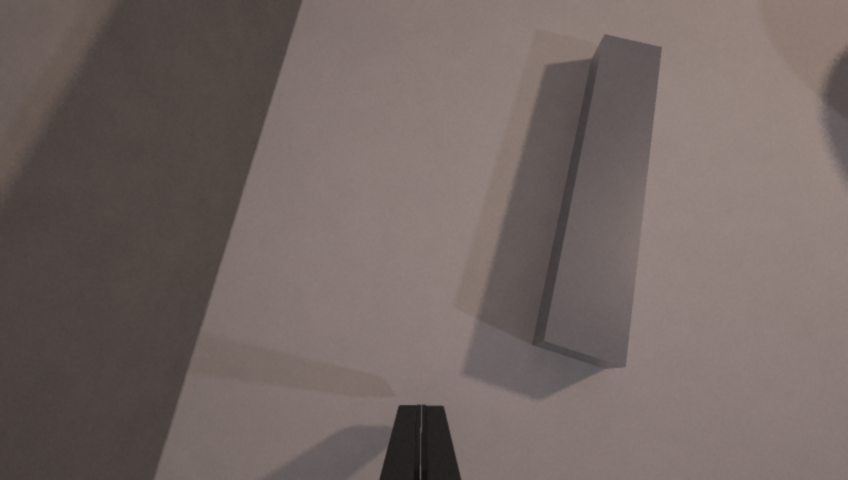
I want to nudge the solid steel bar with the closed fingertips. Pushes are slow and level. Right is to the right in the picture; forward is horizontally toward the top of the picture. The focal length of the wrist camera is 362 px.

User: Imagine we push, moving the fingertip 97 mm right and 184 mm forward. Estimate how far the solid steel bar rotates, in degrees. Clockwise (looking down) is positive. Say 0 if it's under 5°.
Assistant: 0
